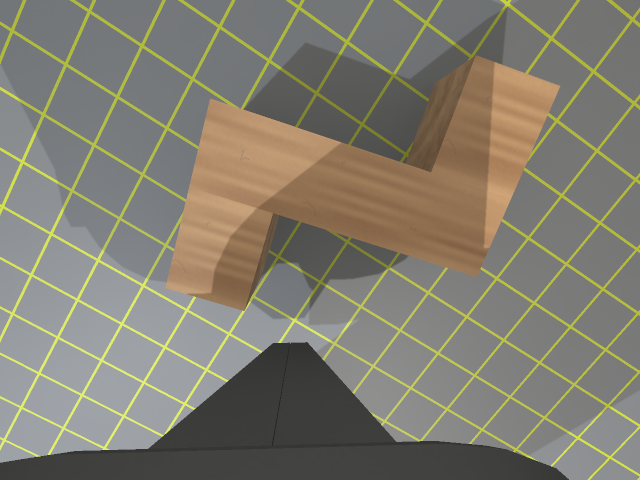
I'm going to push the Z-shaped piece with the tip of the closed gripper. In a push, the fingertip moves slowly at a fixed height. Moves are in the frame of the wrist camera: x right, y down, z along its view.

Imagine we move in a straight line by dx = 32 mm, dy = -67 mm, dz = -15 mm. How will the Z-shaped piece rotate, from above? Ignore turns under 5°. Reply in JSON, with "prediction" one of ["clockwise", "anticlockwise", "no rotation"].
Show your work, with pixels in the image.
The push goes from [291, 354] to [402, 129].
In the image, it goes mostly up.
The center of mass is at [346, 188].
The push's line passes right of the center of mass.
Pushing up, right of the center of mass, turns it counterclockwise.
Answer: {"prediction": "anticlockwise"}
